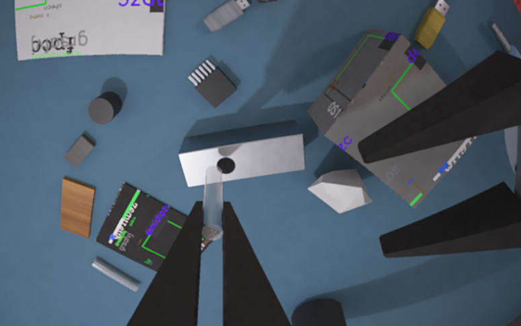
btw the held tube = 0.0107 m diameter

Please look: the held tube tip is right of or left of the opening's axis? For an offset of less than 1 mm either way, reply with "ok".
left
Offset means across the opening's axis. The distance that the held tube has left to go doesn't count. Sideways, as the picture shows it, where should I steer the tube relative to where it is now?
Further right
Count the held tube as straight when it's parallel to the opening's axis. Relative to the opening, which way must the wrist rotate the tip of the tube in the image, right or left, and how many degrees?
Right, 3 degrees
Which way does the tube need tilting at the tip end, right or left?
Right
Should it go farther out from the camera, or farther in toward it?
Farther out from the camera, 3.2 mm.
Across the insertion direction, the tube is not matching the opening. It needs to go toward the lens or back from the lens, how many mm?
Back from the lens, 3.2 mm.
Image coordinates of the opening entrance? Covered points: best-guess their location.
[225, 165]
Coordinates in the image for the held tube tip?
[213, 172]
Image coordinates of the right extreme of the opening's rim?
[235, 166]
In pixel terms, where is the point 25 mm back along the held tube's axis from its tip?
[213, 192]
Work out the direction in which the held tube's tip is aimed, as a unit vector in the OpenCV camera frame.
[0.02, -0.55, 0.83]
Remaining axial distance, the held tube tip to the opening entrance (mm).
16.2 mm
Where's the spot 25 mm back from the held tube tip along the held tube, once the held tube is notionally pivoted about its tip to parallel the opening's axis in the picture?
[211, 192]
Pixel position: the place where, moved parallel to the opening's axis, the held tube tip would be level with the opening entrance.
[215, 160]
